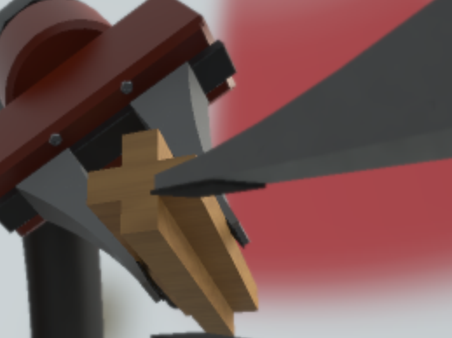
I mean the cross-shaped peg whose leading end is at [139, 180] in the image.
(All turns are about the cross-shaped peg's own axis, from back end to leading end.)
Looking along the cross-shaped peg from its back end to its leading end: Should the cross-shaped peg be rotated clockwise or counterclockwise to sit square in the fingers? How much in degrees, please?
31° clockwise
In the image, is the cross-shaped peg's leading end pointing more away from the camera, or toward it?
toward
